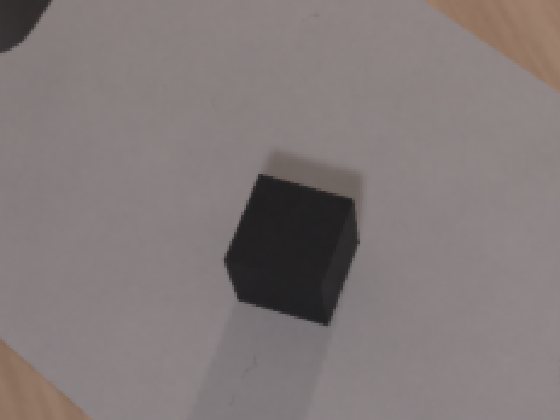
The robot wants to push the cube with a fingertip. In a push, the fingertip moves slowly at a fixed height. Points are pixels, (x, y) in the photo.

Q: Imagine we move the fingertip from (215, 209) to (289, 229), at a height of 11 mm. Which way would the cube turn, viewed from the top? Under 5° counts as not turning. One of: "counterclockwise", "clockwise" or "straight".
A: clockwise

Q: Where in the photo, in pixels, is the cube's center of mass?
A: (294, 250)

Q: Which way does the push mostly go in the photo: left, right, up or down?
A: right
